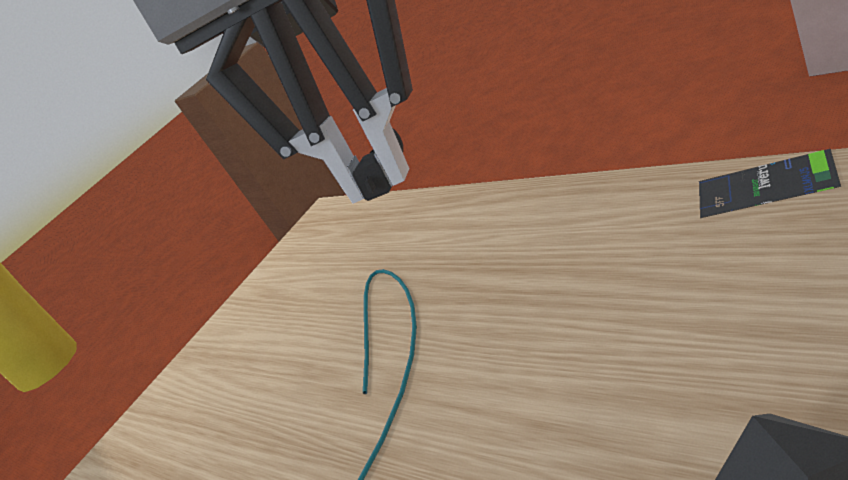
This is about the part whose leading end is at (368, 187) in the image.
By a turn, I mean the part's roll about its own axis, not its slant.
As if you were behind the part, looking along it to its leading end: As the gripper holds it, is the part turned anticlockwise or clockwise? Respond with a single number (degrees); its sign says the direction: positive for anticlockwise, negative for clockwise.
2
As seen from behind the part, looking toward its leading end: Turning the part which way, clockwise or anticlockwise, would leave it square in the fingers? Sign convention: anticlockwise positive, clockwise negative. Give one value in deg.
-2
